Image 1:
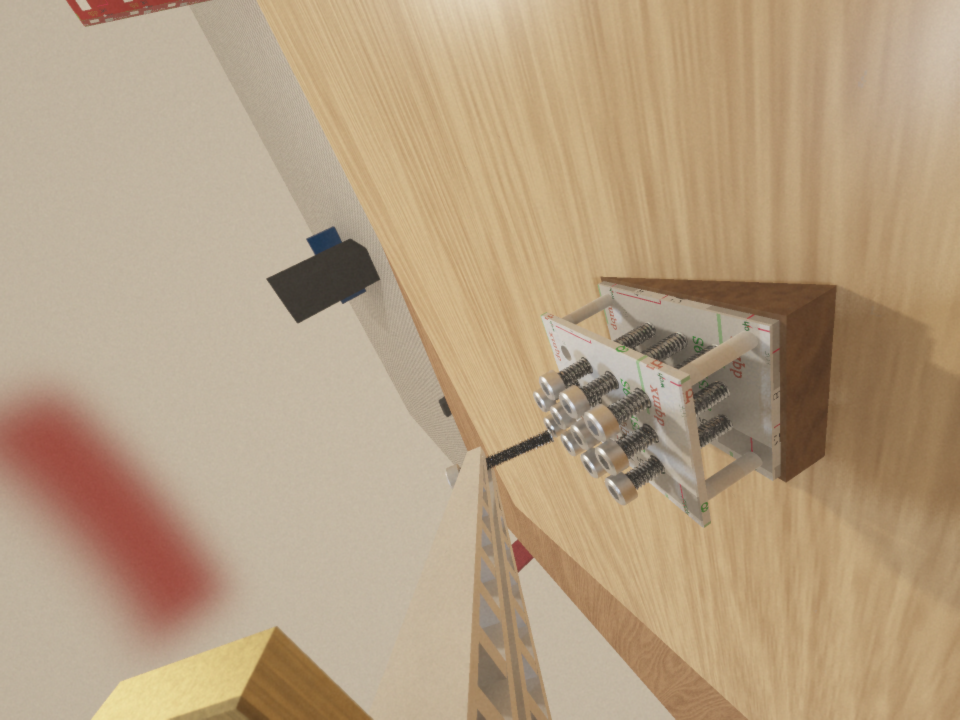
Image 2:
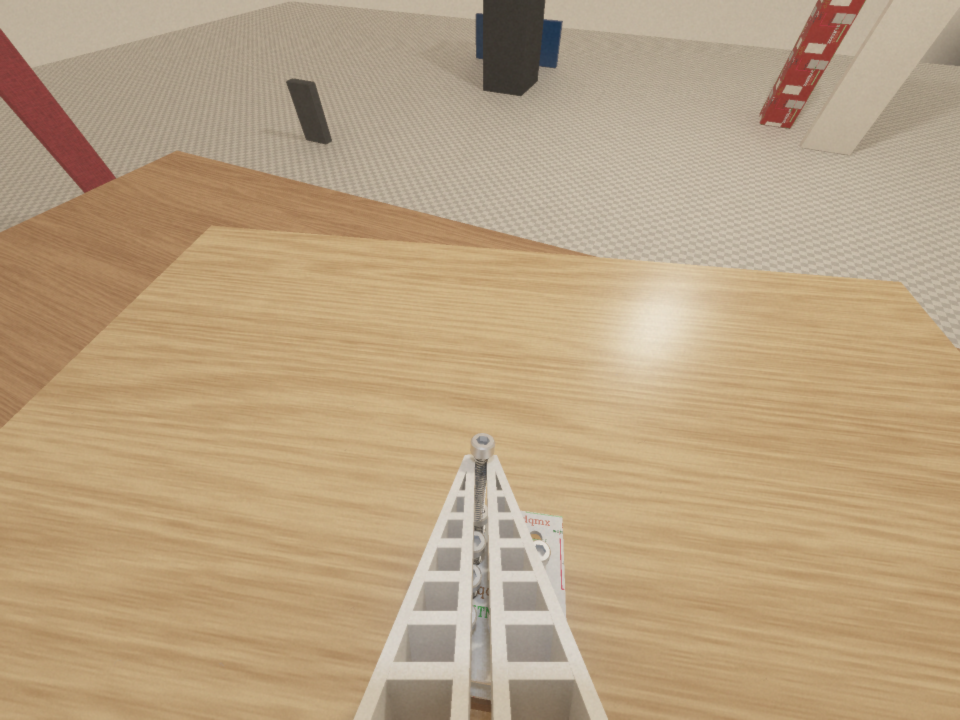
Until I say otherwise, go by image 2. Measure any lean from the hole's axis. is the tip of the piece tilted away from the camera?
no

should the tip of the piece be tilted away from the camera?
yes

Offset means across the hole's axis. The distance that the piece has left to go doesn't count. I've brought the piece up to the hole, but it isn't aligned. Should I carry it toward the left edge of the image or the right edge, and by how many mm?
The right edge, 27 mm

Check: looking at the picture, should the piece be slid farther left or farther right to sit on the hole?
Farther right

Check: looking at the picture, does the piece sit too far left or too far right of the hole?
Too far left
